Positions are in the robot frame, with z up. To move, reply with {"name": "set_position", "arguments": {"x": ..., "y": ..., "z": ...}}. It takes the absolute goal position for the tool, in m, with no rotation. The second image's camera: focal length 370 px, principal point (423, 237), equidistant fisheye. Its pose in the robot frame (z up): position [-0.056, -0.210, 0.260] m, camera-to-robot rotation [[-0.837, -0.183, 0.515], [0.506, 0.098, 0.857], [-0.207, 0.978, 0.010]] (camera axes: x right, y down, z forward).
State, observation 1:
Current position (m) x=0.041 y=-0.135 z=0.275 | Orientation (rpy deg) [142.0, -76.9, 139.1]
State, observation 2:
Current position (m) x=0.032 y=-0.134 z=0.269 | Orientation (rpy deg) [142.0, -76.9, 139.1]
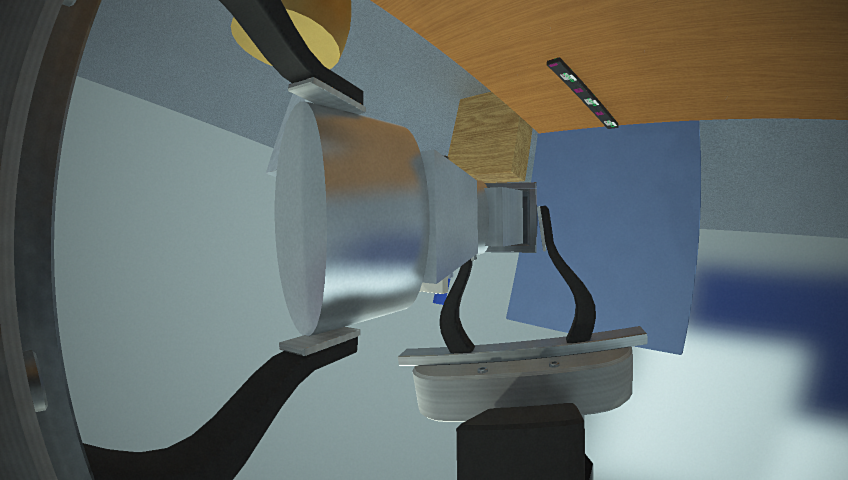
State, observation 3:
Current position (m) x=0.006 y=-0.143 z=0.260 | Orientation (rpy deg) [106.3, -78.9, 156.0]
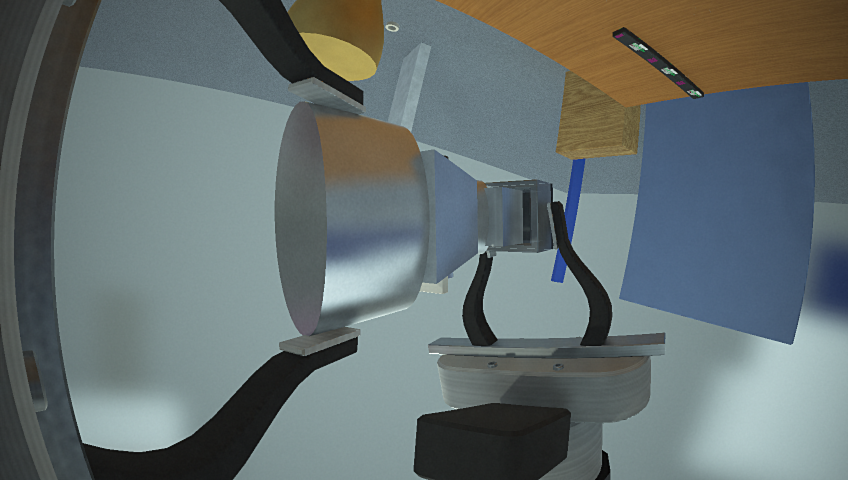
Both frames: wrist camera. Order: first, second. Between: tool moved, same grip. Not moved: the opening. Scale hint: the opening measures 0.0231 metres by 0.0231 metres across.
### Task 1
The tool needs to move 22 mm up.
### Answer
{"name": "set_position", "arguments": {"x": 0.006, "y": -0.143, "z": 0.282}}
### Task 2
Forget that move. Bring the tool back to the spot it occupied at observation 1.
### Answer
{"name": "set_position", "arguments": {"x": 0.041, "y": -0.135, "z": 0.275}}
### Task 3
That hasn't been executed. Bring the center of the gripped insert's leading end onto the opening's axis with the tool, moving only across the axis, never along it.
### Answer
{"name": "set_position", "arguments": {"x": 0.006, "y": -0.143, "z": 0.260}}
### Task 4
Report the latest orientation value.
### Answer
[106.3, -78.9, 156.0]
